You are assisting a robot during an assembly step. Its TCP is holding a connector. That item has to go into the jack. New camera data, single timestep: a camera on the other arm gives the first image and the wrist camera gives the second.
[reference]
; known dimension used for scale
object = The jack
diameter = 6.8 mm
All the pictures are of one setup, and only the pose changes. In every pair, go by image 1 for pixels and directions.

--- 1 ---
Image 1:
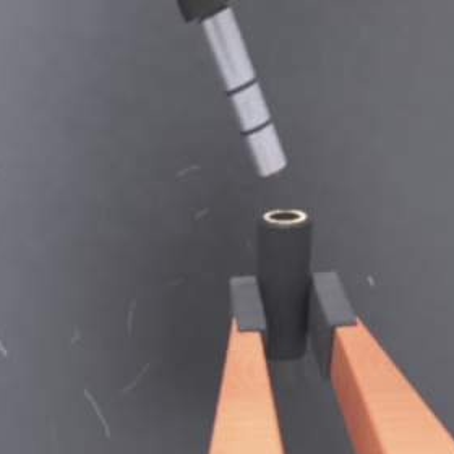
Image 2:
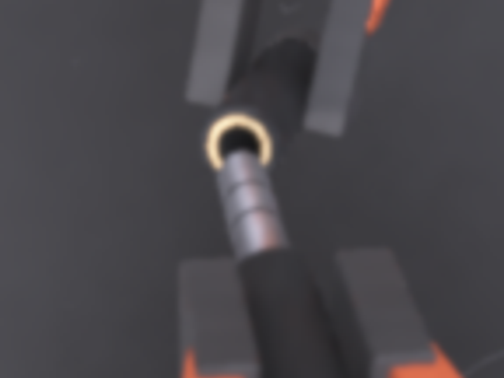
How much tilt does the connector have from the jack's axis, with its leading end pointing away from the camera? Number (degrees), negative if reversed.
3
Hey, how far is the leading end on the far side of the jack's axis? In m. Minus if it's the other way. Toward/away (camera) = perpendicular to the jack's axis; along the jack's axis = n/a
-0.0009
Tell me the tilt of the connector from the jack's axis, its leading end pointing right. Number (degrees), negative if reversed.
22
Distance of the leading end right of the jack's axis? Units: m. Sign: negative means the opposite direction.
-0.0025
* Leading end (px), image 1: [273, 173]

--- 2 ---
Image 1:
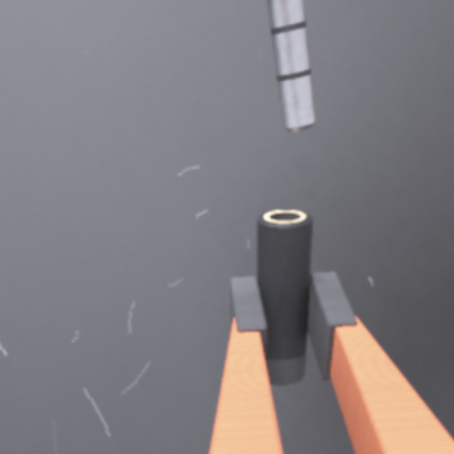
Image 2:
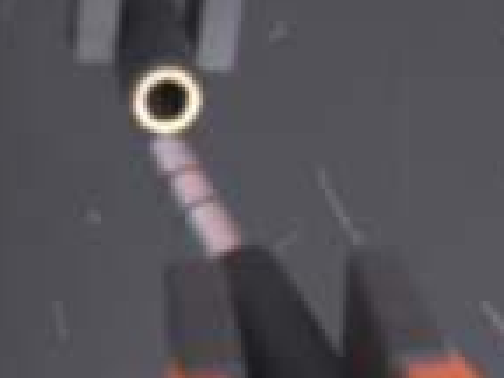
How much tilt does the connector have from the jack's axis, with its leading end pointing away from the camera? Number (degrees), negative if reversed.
-1
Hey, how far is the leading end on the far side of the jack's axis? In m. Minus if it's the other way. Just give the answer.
0.0008
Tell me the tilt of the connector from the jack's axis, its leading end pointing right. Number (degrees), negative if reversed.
9
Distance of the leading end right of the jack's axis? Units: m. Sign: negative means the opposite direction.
0.0025
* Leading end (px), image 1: [299, 129]

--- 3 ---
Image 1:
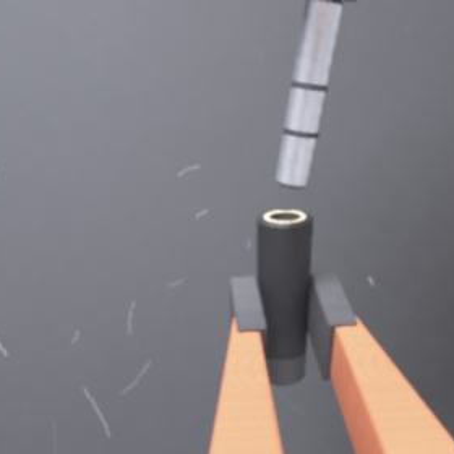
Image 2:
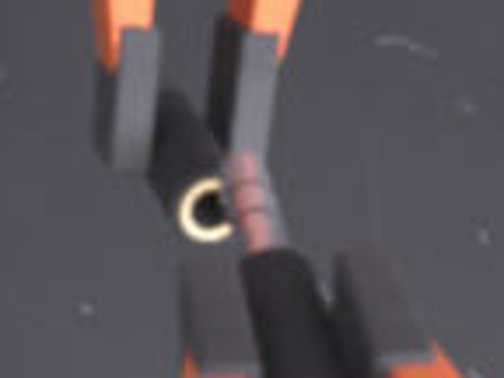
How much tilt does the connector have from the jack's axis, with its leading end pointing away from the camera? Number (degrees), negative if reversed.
-4
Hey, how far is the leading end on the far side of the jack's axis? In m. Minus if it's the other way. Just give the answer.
-0.0090
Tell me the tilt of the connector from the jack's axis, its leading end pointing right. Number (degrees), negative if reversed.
-9
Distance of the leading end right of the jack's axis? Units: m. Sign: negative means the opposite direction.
0.0011
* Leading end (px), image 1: [291, 187]
